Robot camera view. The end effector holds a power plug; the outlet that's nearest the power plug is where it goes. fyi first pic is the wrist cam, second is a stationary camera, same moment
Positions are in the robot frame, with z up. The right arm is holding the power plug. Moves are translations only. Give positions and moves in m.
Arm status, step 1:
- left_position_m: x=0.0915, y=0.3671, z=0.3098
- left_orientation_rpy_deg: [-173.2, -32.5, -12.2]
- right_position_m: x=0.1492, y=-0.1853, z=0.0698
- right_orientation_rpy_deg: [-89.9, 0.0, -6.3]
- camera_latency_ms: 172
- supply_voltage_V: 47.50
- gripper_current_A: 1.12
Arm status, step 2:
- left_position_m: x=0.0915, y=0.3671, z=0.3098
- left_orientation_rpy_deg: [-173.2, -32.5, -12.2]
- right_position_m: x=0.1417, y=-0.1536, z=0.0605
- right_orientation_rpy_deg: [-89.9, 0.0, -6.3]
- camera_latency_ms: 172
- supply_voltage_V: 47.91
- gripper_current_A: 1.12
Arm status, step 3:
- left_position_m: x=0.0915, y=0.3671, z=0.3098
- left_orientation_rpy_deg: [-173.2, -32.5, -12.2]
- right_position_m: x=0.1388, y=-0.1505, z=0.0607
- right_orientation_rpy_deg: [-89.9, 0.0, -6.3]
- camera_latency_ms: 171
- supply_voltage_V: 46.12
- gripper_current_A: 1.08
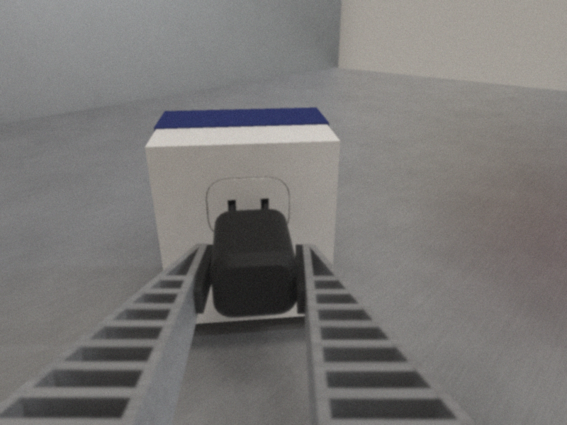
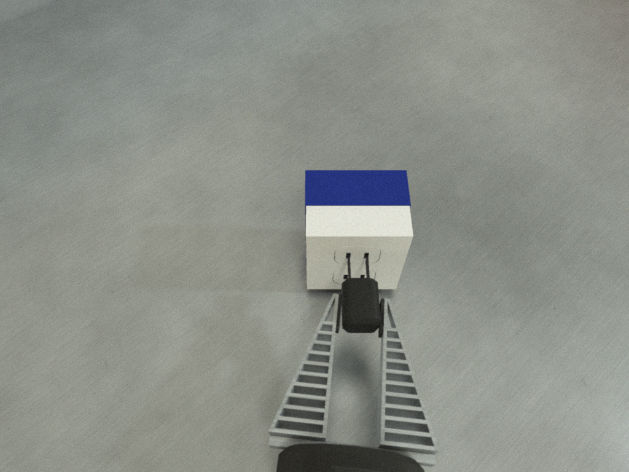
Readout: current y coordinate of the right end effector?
-0.1505 m
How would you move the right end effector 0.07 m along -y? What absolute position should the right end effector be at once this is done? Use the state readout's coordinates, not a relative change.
x=0.1388, y=-0.2205, z=0.0607
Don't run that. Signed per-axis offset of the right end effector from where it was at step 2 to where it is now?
x=-0.0029, y=0.0031, z=0.0002
